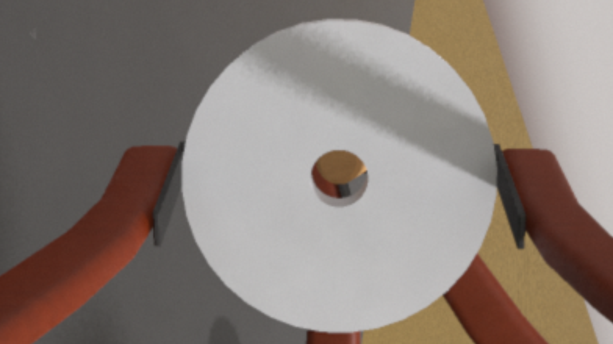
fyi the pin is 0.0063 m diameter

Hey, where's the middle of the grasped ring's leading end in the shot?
(339,170)
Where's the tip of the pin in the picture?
(338,161)
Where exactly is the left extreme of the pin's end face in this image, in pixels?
(320,160)
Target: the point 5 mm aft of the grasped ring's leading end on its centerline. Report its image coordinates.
(339,177)
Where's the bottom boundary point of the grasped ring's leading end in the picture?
(339,319)
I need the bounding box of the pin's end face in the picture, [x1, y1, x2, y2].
[320, 142, 356, 179]
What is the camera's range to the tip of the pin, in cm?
16.4 cm
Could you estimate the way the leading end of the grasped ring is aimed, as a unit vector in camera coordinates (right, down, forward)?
[0.02, -0.09, 1.00]
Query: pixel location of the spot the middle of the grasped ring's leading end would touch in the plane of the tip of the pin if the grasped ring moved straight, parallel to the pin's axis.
(344,167)
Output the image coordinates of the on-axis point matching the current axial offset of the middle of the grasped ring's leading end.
(332,164)
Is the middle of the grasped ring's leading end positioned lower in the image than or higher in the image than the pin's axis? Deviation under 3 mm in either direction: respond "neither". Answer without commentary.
neither
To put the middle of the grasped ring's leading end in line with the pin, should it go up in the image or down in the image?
Up
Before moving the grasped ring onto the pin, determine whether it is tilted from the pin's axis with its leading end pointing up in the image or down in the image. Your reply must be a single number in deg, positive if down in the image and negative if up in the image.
-4.9
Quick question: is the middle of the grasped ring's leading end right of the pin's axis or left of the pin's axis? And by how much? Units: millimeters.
1 mm right
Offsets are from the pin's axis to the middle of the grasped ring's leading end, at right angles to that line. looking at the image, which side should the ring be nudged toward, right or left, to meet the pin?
left
